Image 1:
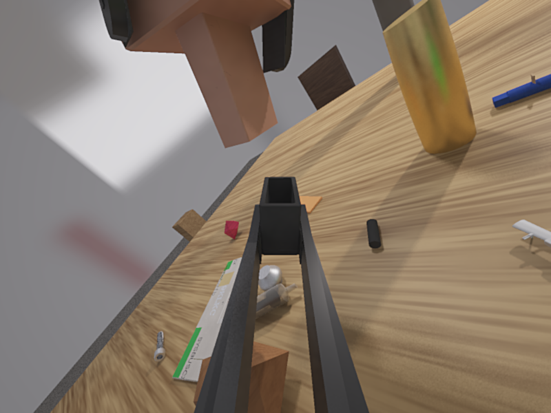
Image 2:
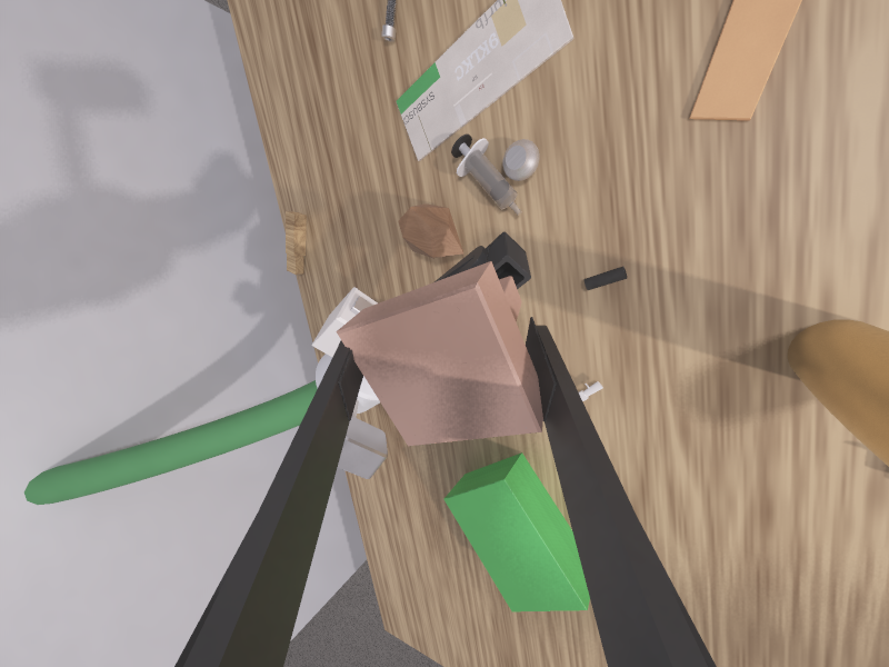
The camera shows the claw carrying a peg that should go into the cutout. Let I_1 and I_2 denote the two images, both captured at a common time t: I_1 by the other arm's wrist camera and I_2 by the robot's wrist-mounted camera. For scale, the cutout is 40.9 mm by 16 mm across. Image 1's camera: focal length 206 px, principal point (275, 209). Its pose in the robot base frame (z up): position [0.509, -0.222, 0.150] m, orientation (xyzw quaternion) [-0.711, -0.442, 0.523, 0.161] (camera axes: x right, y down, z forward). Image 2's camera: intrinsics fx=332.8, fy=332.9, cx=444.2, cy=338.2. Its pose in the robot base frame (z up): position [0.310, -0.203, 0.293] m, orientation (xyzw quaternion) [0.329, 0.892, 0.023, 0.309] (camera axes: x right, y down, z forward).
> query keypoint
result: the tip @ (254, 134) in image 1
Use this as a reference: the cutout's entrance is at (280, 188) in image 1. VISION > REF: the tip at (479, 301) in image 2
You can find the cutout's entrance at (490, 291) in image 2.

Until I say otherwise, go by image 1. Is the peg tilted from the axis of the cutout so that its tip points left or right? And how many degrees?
right, 17°
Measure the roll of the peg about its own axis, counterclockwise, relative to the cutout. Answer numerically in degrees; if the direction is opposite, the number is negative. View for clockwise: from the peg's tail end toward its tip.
-21
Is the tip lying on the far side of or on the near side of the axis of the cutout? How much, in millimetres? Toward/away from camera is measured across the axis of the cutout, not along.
far side, 6.2 mm
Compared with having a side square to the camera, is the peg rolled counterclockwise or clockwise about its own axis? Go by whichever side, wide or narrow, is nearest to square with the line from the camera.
clockwise
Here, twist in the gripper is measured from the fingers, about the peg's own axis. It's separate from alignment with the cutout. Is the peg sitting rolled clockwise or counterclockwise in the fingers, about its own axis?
counterclockwise
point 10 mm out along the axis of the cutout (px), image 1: (279, 172)
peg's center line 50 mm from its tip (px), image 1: (215, 23)
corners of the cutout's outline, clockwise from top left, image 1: (268, 177), (291, 177), (295, 203), (264, 203)
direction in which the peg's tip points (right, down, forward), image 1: [0.30, 0.84, 0.46]
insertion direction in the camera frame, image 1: [0.01, 0.89, 0.46]
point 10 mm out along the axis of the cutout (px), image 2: (491, 300)
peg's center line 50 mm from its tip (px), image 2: (451, 352)
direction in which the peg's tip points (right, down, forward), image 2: [0.31, -0.49, 0.81]
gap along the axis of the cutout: 30.8 mm
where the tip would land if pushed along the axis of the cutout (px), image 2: (479, 271)
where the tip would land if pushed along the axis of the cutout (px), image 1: (257, 185)
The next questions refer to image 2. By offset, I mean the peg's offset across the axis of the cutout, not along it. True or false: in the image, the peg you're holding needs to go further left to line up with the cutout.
False
